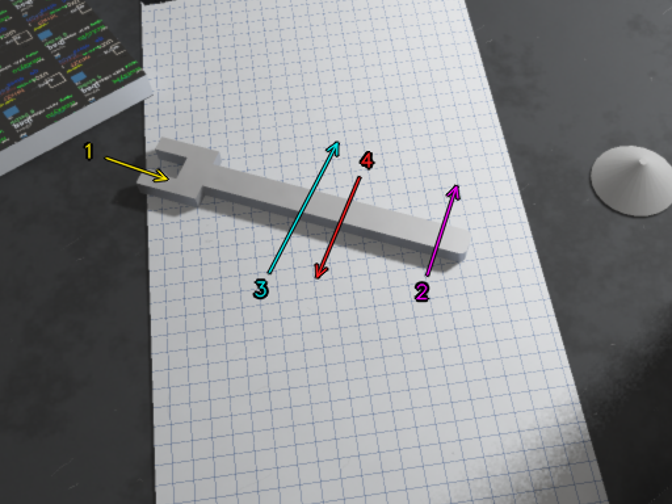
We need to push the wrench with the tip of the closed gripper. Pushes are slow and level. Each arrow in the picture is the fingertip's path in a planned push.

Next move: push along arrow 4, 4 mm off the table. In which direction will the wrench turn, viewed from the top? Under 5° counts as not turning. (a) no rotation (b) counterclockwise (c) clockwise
c
